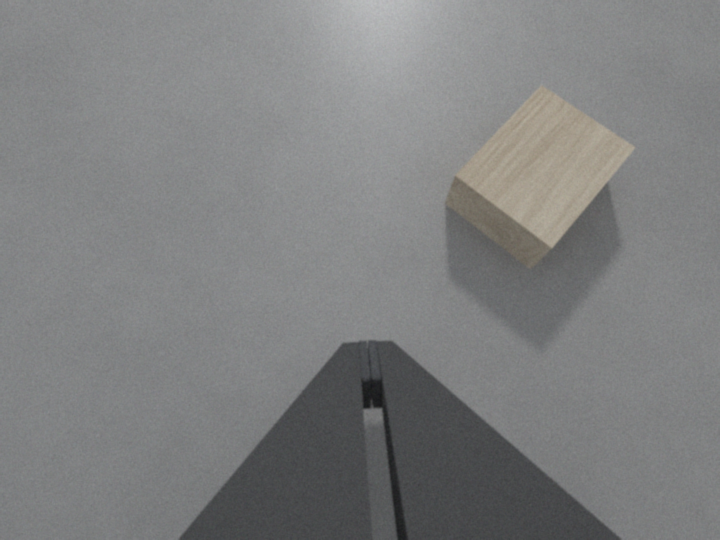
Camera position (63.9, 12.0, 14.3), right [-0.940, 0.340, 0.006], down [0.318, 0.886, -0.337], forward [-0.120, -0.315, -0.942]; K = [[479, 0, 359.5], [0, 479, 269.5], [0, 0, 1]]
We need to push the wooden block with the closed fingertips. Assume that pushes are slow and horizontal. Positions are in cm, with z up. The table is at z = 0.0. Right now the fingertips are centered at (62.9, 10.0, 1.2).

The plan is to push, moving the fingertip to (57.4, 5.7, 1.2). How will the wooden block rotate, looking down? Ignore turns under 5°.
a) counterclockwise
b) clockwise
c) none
b

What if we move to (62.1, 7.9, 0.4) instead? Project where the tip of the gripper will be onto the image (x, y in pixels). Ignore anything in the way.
(368, 286)

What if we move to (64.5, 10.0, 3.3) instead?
(303, 361)

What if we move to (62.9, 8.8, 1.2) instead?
(353, 315)
